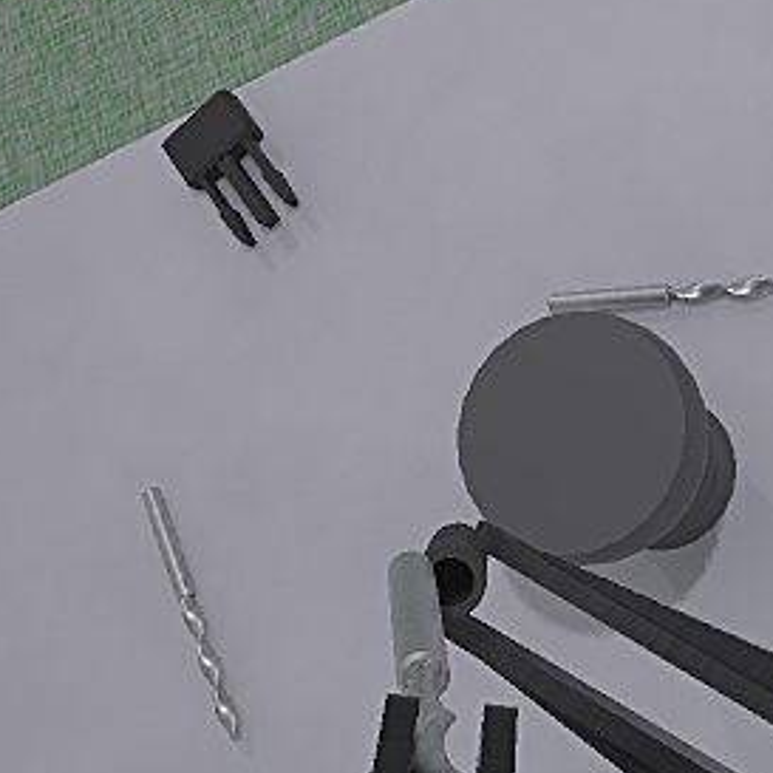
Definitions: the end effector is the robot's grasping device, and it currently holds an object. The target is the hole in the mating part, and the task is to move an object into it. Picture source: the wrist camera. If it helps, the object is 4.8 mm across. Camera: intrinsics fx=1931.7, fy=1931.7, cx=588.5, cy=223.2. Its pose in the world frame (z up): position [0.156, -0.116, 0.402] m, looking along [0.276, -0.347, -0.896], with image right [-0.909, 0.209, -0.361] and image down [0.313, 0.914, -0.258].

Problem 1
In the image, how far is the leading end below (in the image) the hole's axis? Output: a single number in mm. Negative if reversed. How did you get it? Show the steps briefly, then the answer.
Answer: Leading end at [410, 571], hole at [450, 581]
Gap along the axis ≈ 1.9 mm
Pushed straight in, it lands at [411, 570]
Its miss has a component of 11.6 px toward the top of the picture
Scale that way ≈ 9.77 px/mm
Offset = 11.6 / 9.77 = 1.2 mm
Answer: -1.2

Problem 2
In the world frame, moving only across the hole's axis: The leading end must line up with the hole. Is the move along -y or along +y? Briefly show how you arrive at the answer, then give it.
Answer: Move right ≈ 4.0 mm, along [-0.89, 0.20, -0.40]
Move toward the bottom of the picture ≈ 1.2 mm, along [0.29, 0.94, -0.17]
y: 4.0 × 0.2 + 1.2 × 0.94 = 1.9 mm
Answer: +y

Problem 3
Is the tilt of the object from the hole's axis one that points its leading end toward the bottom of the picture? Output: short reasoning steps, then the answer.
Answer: Leading end at [410, 571]
30 mm back along its center line: [423, 683]
If it were straight, that would be at [395, 600]
The difference has a component of 84.0 px toward the bottom of the picture
At about 11.64 px/mm, that's 84.0 / 11.64 = 7.2 mm
Its back end leans asin(7.2 / 30) = 14° that way, so its leading end points toward the top of the picture
Answer: No

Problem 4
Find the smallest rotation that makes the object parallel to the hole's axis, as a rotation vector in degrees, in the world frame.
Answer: [14, 2, 5]

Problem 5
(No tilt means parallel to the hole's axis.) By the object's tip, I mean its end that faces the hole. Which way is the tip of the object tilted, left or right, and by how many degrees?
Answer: Left, 5 degrees

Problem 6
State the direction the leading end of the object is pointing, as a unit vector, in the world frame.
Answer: [0.34, -0.50, -0.79]

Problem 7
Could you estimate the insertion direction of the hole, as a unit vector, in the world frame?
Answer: [0.35, -0.27, -0.90]
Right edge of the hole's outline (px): [474, 581]
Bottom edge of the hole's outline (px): [450, 606]
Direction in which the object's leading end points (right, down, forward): [-0.13, -0.15, 0.98]
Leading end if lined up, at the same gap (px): [449, 583]
